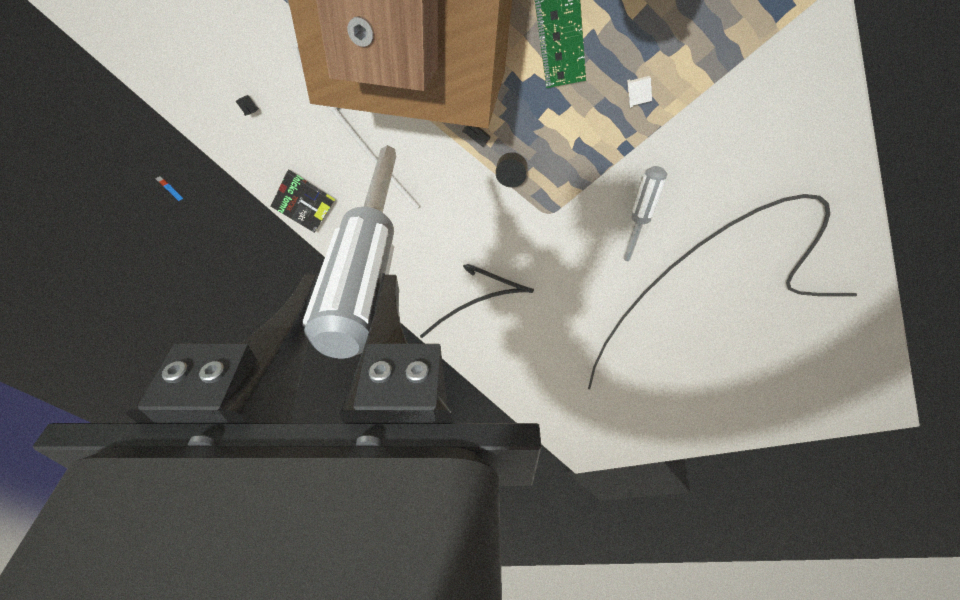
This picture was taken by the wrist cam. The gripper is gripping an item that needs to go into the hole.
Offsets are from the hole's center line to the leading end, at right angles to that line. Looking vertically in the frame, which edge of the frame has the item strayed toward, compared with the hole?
The bottom edge
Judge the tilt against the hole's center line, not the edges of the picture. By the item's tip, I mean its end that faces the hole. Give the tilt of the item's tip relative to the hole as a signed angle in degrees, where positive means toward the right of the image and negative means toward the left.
-8°
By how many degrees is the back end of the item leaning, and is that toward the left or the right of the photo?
8°, toward the right.
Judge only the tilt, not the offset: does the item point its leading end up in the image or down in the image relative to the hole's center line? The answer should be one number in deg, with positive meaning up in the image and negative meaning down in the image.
+1
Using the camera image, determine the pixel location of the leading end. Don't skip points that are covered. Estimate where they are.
(388, 152)
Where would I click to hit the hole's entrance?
(360, 32)
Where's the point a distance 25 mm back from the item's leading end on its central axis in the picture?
(379, 184)
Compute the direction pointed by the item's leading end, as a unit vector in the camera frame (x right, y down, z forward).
[0.00, -0.74, 0.68]
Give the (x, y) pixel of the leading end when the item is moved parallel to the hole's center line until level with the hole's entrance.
(425, 89)
